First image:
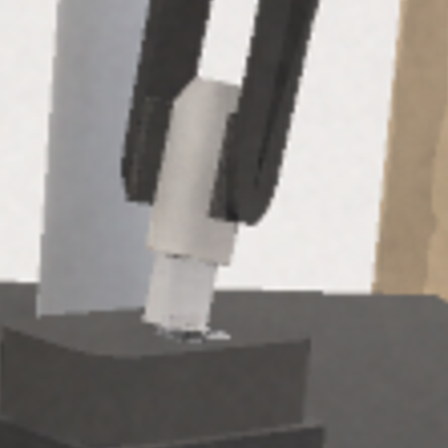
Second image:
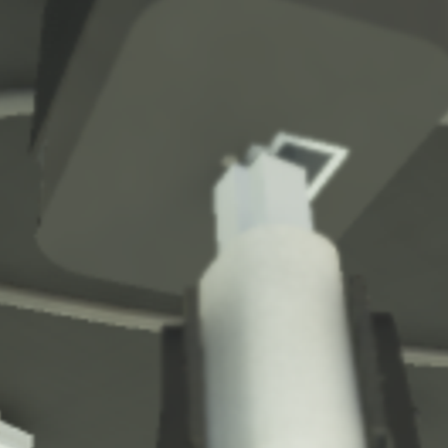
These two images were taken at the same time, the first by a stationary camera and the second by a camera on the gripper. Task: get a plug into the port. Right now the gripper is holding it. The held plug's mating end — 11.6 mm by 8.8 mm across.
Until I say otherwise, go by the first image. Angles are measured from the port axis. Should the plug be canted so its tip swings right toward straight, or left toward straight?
Right

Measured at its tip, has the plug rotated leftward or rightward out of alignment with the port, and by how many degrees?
Leftward, 7°

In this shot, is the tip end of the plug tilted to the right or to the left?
It's tilted to the left.

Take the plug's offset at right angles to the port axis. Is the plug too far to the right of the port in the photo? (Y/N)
N

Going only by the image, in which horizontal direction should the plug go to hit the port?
Rightward

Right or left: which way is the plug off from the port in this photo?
It's off to the left.

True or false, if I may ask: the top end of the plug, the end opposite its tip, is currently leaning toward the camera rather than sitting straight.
False

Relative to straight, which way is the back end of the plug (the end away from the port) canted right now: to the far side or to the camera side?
Far side
